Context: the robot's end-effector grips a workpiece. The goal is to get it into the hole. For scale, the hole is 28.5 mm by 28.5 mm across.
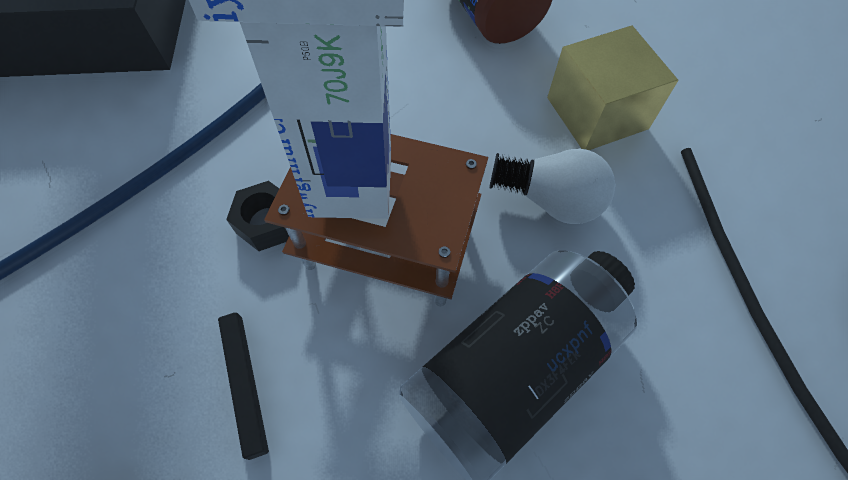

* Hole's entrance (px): (361, 185)
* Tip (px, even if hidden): (351, 184)
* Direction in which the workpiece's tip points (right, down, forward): [-0.03, 0.44, 0.90]
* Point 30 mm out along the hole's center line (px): (350, 133)
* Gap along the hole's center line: 7.6 mm
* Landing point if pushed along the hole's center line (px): (354, 196)
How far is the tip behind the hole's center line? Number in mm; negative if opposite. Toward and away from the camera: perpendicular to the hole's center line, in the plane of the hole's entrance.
-4.2
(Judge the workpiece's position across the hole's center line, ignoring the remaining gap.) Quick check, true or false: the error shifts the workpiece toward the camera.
True
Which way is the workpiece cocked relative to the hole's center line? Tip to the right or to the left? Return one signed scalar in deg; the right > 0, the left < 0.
-2
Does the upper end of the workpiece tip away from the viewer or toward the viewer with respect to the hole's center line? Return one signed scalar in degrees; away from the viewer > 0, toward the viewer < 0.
-1
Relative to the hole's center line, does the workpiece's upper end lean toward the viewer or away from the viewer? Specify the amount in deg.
1 deg toward
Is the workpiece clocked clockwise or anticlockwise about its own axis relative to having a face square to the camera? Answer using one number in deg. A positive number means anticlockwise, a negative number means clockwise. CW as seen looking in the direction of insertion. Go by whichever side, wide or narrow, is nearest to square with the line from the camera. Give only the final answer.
-12
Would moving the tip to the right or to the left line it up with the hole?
Right
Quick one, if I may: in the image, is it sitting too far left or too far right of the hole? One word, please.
left
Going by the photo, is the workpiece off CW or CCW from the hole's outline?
It's off 16° CCW.
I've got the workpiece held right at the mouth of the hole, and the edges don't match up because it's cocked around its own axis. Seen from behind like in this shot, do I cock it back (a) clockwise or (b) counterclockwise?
a
